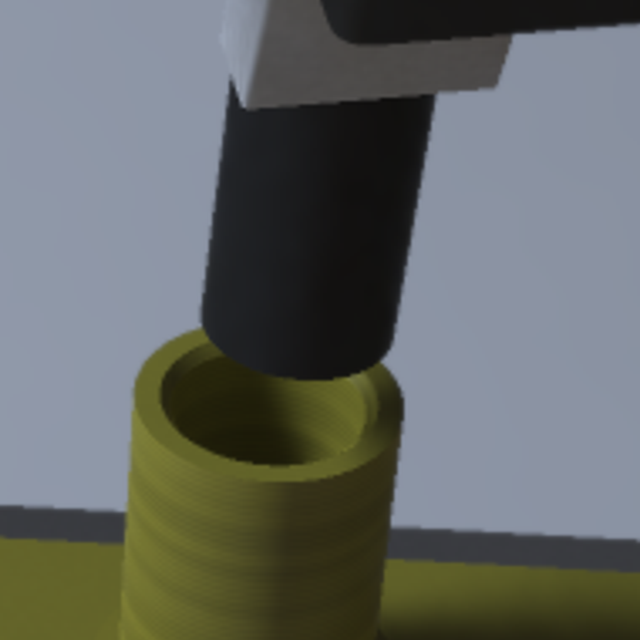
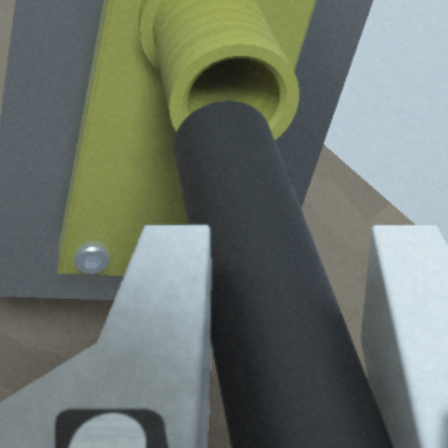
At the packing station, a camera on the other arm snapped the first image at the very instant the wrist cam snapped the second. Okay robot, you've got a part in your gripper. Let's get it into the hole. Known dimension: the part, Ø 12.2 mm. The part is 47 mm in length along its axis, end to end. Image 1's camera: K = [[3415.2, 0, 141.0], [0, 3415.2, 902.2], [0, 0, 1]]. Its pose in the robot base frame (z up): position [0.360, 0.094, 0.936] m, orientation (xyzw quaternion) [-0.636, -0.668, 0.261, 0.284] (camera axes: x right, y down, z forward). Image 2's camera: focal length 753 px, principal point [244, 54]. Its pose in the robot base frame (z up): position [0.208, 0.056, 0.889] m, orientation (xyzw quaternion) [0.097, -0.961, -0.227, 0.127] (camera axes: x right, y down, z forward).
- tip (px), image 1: [297, 323]
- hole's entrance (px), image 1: [269, 398]
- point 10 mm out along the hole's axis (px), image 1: [280, 267]
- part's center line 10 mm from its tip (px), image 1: [318, 184]
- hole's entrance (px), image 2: [235, 102]
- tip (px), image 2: [222, 141]
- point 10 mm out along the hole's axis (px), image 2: [250, 145]
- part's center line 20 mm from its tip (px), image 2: [256, 260]
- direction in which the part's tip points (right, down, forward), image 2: [-0.20, -0.50, 0.84]
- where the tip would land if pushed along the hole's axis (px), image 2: [211, 107]
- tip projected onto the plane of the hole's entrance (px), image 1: [287, 427]
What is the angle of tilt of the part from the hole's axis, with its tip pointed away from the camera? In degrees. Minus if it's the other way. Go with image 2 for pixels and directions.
-3
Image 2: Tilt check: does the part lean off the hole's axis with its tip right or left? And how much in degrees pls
1° right
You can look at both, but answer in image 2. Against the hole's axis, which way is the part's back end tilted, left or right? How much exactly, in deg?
1° left
